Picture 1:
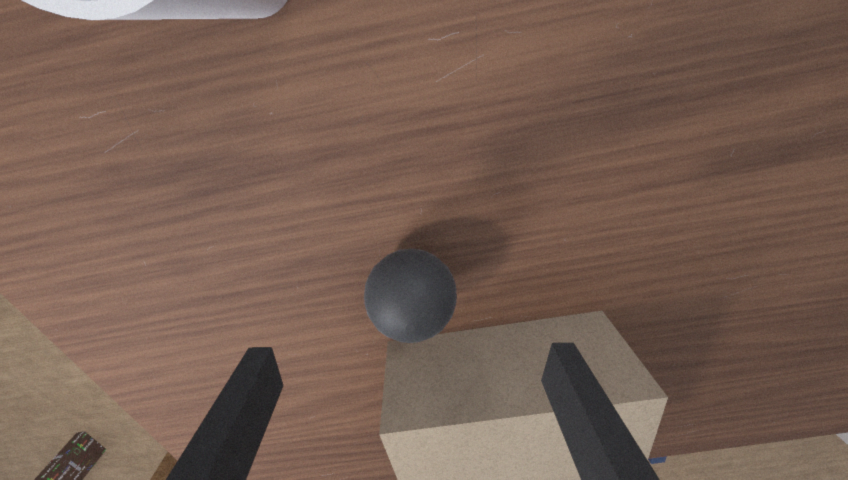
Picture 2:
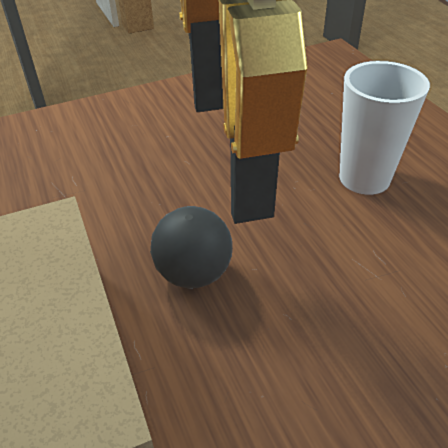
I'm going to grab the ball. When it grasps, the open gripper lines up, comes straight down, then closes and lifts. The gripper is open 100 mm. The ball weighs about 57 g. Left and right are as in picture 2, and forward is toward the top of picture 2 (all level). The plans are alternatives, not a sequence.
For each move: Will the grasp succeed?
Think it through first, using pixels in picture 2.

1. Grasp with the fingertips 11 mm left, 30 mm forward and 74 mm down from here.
Open fingertips: (202, 170) and (230, 260)
Their height above the table: 30 mm
Way in: a finger hits the ball at (214, 250).
Answer: No

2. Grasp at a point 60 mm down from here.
Open fingertips: (215, 180) and (248, 282)
Their height above the table: 44 mm
Way in: clear.
The fingers overlap it by 7 mm from their tips.
They meet a corner or a slope.
That's too steep for friction to hold.
Answer: No

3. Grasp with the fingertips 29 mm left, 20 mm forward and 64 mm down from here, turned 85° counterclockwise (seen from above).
Open fingertips: (118, 218) and (258, 204)
Their height above the table: 40 mm
Way in: clear.
The fingers overlap it by 13 mm from their tips.
They meet a corner or a slope.
That's too steep for friction to hold.
Answer: No

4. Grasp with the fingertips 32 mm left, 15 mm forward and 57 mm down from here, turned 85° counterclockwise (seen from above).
Open fingertips: (110, 216) and (254, 202)
Their height above the table: 47 mm
Way in: clear.
The fingers overlap it by 9 mm from their tips.
They meet a corner or a slope.
That's too steep for friction to hold.
Answer: No

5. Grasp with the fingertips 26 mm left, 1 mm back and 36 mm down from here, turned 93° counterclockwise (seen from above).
Open fingertips: (112, 217) and (263, 187)
Their height above the table: 67 mm
Way in: clear.
Between the pads: nothing. They close 11 mm short of it.
Answer: No
